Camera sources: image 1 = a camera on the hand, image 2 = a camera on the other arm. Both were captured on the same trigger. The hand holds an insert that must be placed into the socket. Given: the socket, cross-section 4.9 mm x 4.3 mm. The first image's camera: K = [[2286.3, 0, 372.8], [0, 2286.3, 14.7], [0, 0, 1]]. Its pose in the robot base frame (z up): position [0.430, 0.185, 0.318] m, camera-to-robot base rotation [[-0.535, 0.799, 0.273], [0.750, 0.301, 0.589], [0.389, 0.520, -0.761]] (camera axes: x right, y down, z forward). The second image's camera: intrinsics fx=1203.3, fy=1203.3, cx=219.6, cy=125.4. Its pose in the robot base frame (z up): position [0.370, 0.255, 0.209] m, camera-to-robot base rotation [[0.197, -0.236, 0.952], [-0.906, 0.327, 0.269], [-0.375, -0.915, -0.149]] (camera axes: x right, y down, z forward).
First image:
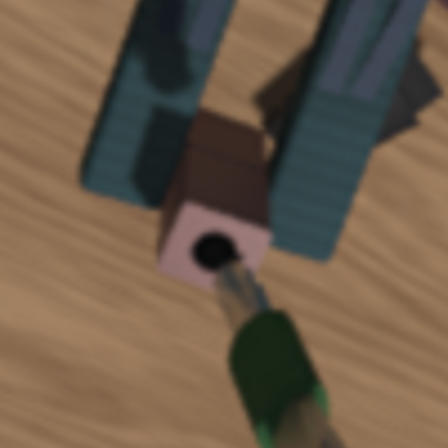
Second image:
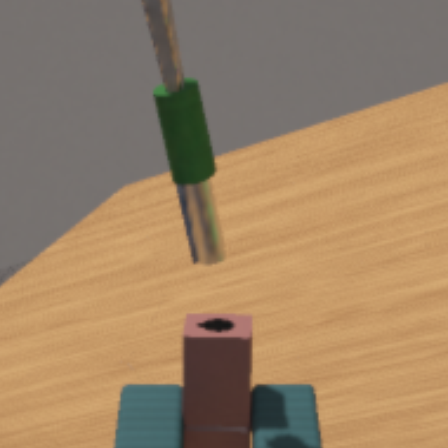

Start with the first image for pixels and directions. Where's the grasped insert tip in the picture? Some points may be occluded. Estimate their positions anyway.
(233, 280)
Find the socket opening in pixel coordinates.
(214, 251)
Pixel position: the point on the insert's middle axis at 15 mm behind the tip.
(271, 370)
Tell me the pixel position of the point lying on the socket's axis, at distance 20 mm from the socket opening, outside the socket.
(215, 360)
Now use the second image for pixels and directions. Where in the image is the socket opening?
(218, 325)
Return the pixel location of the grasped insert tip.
(212, 259)
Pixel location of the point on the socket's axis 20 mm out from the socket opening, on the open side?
(218, 178)
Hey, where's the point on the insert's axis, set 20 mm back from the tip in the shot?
(180, 109)
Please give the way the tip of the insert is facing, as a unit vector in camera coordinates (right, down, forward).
[0.20, 0.94, 0.27]
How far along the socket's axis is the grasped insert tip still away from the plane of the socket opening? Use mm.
10.2 mm
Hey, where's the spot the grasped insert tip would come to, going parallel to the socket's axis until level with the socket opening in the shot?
(212, 333)
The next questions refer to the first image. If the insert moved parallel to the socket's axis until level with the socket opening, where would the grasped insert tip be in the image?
(231, 228)
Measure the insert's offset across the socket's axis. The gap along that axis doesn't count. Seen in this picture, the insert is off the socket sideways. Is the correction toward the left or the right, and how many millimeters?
Toward the left, 1.7 mm
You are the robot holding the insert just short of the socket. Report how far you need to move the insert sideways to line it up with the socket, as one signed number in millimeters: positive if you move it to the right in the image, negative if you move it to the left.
-1.7 mm
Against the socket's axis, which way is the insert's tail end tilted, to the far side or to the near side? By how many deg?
2 deg to the far side
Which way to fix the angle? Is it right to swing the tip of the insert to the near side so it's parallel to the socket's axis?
no
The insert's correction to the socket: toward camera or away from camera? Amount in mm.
Away from camera, 2.4 mm.
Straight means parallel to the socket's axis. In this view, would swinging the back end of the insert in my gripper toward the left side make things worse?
No
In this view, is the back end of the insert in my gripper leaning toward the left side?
No
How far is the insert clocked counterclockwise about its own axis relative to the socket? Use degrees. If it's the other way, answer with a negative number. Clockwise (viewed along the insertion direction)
0
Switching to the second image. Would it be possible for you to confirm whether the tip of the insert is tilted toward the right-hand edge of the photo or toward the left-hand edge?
It is tilted toward the right-hand edge.
